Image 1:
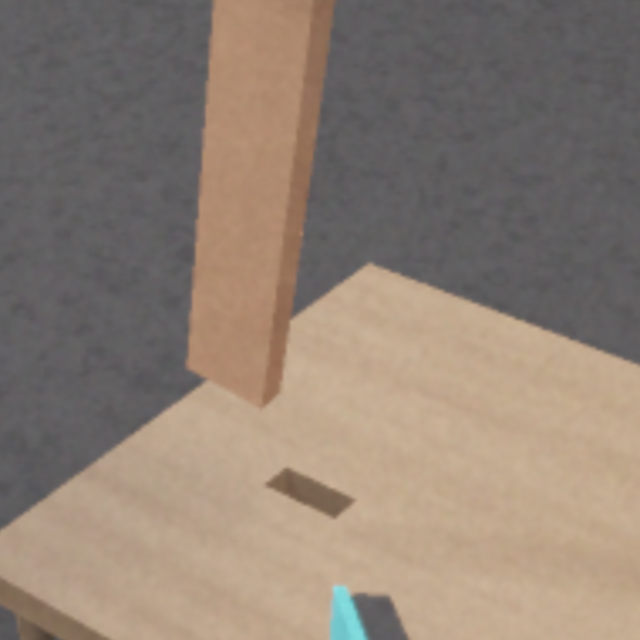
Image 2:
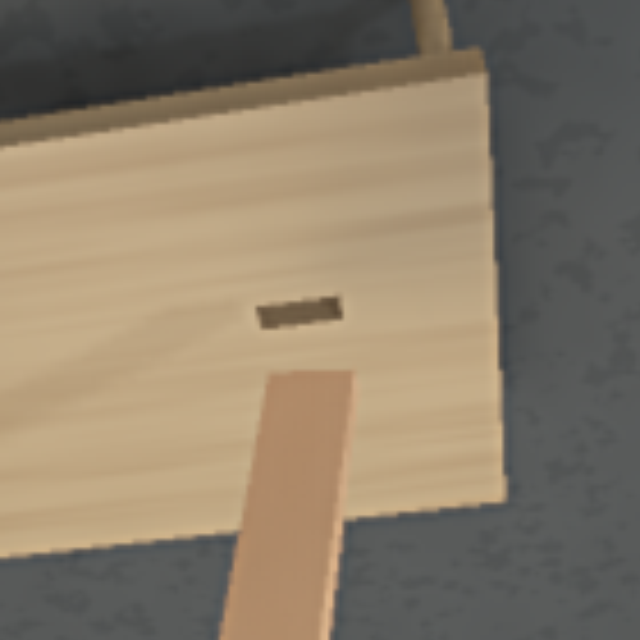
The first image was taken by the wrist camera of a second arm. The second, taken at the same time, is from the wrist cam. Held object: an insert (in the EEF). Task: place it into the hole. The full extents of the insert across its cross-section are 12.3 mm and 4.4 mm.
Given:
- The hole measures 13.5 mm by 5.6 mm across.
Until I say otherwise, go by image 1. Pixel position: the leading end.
[233, 380]
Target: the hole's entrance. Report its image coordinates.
[310, 492]
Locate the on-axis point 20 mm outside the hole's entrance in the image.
[307, 380]
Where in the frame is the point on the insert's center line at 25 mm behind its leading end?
[250, 219]
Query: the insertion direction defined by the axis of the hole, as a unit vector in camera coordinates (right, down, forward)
[0.02, 0.68, 0.73]
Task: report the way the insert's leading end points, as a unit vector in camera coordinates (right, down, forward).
[-0.12, 0.60, 0.79]
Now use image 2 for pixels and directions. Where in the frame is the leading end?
[313, 380]
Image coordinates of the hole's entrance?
[299, 313]
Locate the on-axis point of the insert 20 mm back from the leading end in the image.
[296, 497]
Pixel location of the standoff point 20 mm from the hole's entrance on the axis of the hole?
[305, 407]
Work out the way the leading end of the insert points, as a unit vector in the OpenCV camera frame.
[0.16, -0.76, 0.63]
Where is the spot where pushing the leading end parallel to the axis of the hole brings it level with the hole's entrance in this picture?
[305, 254]
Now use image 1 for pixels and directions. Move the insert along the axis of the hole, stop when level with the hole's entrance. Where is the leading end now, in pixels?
[243, 529]
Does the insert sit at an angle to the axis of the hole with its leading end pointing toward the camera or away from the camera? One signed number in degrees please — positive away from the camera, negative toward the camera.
6
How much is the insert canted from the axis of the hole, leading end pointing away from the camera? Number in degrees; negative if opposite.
6
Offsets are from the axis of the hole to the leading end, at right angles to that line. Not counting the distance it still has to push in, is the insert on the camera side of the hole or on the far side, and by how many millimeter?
On the camera side, 8 mm.
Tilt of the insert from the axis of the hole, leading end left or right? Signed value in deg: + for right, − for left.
-8
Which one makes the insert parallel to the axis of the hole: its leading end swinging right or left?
right
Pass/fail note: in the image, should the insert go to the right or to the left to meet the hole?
To the right
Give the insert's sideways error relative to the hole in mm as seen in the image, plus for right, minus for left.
-10 mm
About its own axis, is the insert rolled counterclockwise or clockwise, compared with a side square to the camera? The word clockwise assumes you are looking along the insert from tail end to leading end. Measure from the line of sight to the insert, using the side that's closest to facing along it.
clockwise
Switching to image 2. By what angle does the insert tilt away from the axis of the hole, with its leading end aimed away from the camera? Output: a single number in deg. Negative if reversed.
-1
